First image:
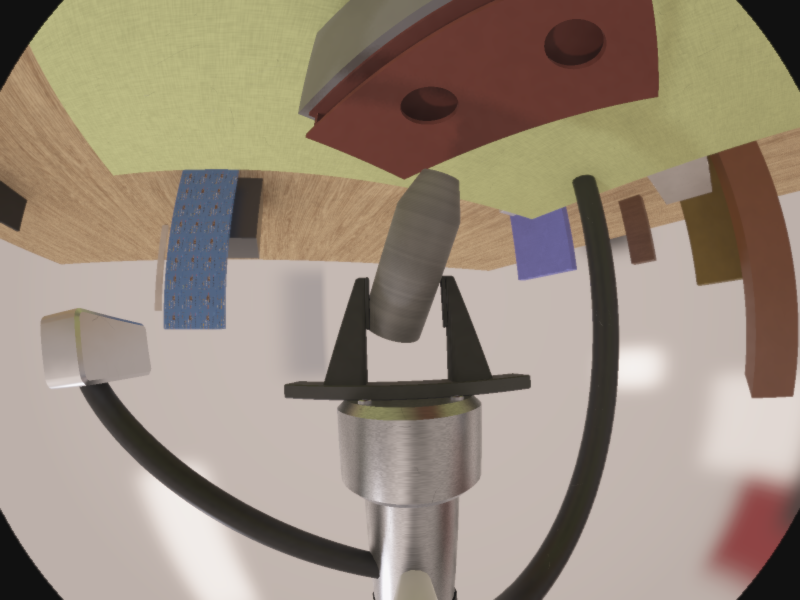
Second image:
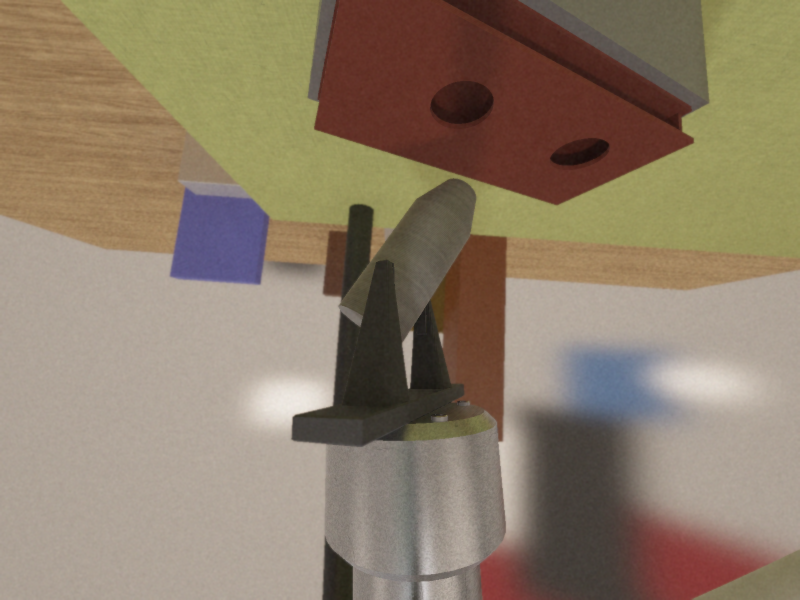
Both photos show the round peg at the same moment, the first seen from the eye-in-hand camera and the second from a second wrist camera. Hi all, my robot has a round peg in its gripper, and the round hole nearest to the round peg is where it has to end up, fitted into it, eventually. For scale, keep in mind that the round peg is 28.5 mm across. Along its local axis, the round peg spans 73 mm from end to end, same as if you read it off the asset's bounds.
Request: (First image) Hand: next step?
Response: Tilt the round peg's rear end 24 degrees to the right and 19 degrees toward the viewer, pivoting on its tip. Shift the round peg 0.9 mm to the left and 0.5 mm away from the viewer. Then slide it straight in.
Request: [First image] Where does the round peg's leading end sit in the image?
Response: (441, 175)
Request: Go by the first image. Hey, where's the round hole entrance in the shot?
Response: (429, 106)
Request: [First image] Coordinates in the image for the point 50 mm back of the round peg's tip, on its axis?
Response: (406, 282)
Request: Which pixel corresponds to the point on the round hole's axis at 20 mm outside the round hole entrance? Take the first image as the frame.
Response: (433, 136)
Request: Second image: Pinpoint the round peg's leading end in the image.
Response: (459, 193)
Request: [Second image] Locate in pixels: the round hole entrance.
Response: (461, 107)
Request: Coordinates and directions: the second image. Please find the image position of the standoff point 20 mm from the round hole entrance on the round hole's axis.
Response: (459, 146)
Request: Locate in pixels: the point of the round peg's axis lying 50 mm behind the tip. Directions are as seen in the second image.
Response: (400, 280)
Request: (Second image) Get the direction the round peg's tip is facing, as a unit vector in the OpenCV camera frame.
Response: [0.53, -0.80, 0.27]
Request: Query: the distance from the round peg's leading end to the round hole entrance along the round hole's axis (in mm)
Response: 42.7 mm
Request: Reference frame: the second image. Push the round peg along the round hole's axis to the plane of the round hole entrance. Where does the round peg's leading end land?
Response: (463, 108)
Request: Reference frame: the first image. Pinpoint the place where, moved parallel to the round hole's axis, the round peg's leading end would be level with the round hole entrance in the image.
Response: (431, 106)
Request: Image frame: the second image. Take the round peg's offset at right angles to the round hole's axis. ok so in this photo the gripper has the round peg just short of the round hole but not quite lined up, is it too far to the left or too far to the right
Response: too far to the right
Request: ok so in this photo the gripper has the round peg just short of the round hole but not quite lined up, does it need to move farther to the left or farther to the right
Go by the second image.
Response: farther to the left
